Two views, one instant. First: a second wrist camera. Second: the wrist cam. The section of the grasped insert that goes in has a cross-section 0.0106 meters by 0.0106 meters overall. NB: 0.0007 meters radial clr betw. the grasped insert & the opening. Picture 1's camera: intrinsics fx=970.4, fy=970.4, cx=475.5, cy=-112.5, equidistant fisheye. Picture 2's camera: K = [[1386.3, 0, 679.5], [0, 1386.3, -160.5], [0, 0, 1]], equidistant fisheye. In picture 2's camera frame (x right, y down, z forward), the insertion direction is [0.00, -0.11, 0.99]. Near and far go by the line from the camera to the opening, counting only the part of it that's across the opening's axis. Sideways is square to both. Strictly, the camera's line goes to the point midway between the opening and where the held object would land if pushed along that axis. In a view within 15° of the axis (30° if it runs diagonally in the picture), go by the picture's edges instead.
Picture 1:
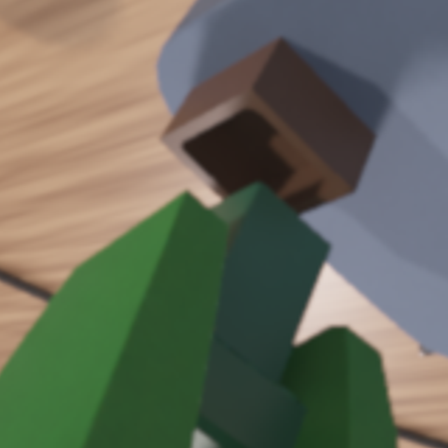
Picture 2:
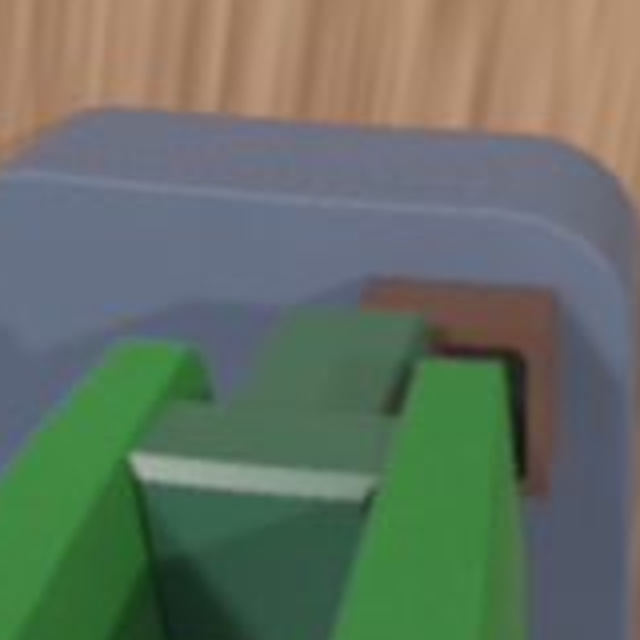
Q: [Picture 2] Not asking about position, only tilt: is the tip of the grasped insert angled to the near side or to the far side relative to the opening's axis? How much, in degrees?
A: 0°

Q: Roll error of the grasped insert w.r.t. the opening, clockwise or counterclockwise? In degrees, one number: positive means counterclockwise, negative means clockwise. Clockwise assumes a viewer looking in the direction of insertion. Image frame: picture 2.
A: 2

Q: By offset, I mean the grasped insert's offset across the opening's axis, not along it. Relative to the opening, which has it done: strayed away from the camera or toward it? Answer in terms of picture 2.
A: toward

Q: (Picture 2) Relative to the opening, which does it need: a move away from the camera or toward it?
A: away
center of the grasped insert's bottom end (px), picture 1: [265, 230]
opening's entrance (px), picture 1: [253, 166]
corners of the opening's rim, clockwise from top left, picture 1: [175, 144], [251, 104], [336, 187], [256, 221]
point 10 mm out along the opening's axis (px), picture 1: [216, 239]
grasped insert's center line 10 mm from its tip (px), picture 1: [230, 303]
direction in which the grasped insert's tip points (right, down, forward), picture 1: [0.18, -0.47, 0.87]
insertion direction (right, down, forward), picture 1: [0.18, -0.47, 0.87]
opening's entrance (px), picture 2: [448, 412]
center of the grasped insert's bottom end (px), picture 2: [358, 371]
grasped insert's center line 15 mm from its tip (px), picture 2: [310, 476]
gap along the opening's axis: 2 mm
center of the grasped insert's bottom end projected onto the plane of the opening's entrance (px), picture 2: [363, 360]
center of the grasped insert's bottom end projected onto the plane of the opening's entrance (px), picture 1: [270, 218]

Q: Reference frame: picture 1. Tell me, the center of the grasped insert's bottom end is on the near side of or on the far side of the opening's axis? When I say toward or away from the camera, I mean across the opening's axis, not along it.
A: far side

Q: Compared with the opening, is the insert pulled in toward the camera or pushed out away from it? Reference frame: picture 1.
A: Pushed out
